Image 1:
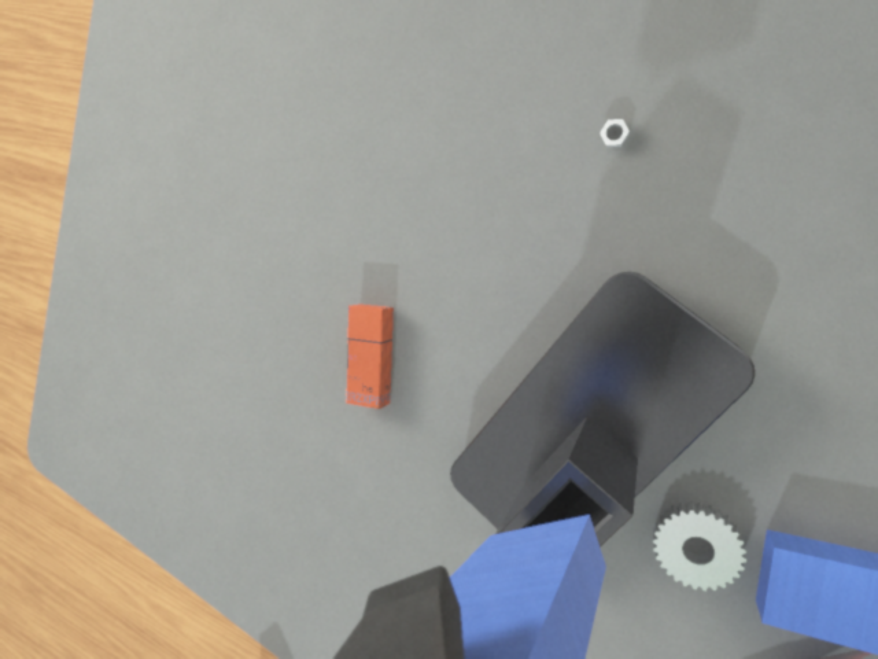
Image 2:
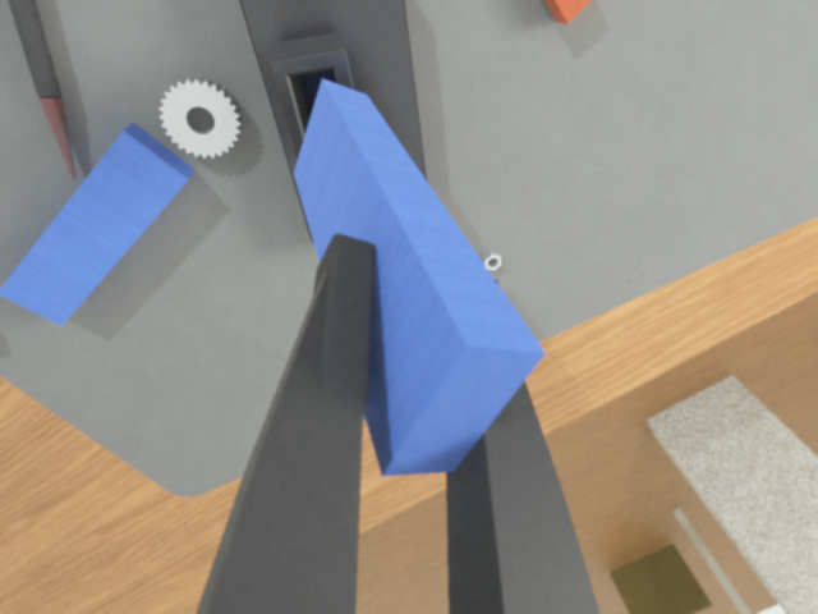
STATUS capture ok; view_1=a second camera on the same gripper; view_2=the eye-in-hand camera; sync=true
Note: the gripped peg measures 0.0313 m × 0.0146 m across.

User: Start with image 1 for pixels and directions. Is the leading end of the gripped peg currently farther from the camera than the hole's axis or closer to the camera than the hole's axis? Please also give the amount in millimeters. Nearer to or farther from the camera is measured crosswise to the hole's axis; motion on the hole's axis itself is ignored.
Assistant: closer, 0.8 mm

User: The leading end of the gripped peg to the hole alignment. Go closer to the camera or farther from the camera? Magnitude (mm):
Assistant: farther, 0.8 mm

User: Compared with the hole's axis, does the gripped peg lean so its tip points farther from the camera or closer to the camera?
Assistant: farther

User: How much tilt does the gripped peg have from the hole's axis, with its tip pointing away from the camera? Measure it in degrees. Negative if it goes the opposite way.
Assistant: 10

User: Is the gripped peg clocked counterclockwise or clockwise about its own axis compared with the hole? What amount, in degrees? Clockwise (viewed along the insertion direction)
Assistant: clockwise, 31 deg

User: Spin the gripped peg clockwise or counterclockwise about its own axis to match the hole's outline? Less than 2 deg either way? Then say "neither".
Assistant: counterclockwise
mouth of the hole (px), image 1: (557, 530)
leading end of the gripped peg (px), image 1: (545, 550)
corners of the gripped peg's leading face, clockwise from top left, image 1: (490, 535), (589, 514), (606, 566), (504, 584)
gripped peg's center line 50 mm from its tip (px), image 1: (500, 627)
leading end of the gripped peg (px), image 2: (329, 135)
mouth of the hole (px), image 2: (323, 122)
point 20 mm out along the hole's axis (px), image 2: (325, 139)
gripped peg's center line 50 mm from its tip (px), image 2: (365, 215)
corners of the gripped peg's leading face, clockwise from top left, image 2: (322, 78), (366, 94), (335, 183), (293, 173)
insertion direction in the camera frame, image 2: [-0.17, -0.57, 0.80]
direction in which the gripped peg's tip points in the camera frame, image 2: [-0.30, -0.65, 0.70]
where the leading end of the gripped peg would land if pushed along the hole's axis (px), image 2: (327, 122)
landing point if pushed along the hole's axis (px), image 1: (554, 526)

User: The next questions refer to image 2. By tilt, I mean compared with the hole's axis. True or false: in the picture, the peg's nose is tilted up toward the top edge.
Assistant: True
